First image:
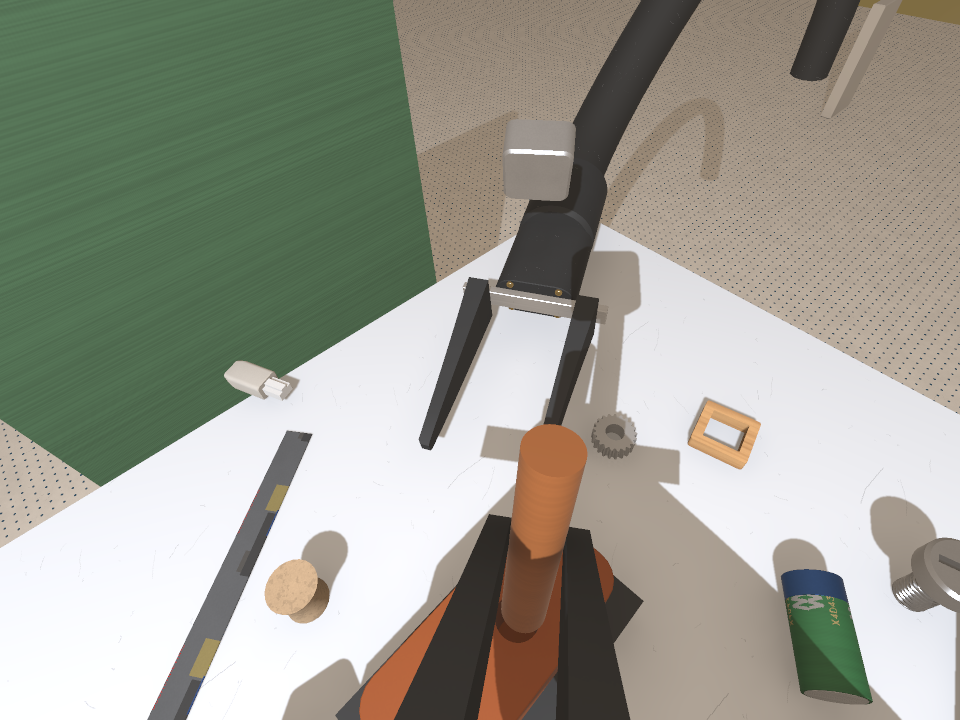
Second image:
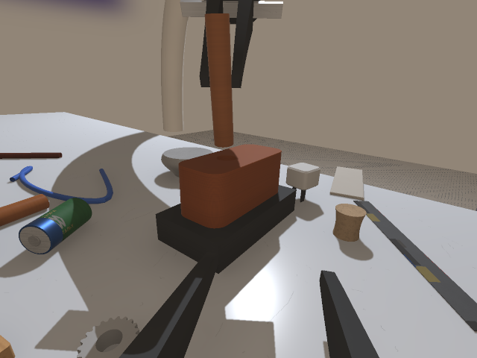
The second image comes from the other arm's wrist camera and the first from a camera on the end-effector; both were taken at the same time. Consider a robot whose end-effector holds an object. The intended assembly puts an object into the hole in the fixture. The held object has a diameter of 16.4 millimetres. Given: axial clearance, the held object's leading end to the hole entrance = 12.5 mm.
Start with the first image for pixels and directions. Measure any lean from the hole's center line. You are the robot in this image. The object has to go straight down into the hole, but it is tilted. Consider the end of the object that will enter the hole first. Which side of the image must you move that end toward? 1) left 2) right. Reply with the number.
2

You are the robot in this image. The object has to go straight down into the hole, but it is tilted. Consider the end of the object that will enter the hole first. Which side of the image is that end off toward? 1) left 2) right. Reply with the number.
1

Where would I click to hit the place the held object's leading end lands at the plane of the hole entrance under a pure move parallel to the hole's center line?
[522, 617]

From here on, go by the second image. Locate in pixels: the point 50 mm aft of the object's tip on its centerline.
[220, 80]

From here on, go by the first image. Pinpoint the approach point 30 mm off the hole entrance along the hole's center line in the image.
[517, 596]

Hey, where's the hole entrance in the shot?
[517, 617]

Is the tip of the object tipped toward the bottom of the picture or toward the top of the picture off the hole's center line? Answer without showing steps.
Down

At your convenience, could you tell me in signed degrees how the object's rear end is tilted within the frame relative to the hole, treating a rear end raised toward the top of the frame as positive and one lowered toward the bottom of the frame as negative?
+9.9°

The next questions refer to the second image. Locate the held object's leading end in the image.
[224, 143]

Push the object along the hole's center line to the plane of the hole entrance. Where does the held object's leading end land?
[223, 157]

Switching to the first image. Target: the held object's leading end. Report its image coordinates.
[523, 609]

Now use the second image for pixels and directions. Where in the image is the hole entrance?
[226, 157]

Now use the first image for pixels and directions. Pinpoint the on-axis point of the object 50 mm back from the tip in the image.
[537, 537]

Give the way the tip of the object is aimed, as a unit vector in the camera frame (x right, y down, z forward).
[-0.02, 0.76, 0.65]

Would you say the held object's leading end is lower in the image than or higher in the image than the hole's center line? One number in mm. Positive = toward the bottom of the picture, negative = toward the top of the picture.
0

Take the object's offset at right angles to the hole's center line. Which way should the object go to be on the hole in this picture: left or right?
left

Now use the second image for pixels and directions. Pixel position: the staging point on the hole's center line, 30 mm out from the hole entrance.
[226, 122]
